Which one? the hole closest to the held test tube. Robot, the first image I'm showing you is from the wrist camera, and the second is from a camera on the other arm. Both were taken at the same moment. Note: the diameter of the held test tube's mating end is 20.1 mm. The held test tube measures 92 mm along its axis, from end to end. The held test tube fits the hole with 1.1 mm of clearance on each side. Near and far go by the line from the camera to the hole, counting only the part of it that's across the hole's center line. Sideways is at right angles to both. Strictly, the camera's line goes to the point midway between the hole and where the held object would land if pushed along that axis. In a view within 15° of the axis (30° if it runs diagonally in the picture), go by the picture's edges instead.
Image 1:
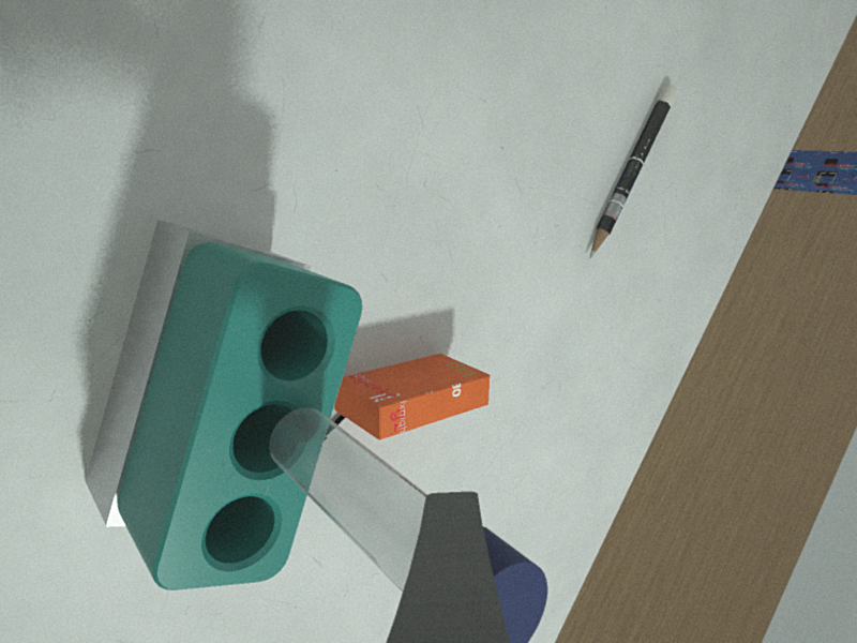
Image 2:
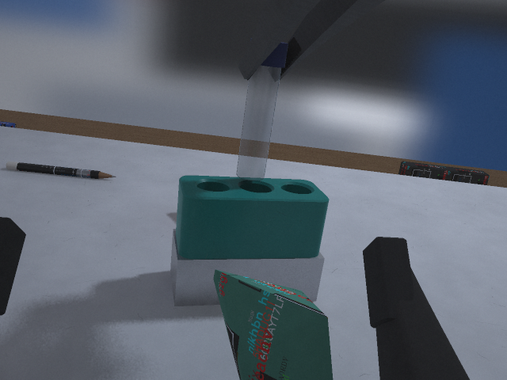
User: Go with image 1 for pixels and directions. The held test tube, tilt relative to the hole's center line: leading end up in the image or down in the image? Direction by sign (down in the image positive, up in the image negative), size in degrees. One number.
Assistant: -1.4
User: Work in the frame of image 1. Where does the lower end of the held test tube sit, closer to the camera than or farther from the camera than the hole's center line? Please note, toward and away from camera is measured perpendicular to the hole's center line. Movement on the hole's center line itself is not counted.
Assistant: farther
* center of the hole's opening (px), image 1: (270, 440)
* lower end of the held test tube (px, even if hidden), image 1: (299, 437)
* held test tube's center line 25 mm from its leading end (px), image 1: (338, 472)
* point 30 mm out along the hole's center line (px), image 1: (317, 482)
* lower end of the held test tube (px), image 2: (250, 176)
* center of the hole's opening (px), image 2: (256, 186)
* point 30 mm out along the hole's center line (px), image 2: (261, 144)
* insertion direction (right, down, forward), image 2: [-0.12, 0.94, 0.33]
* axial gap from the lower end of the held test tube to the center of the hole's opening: 4.6 mm
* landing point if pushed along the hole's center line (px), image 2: (249, 182)
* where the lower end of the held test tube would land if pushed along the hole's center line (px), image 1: (292, 432)
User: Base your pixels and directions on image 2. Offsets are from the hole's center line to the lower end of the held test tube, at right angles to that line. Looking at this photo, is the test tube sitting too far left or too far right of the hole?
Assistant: It's sitting too far left.
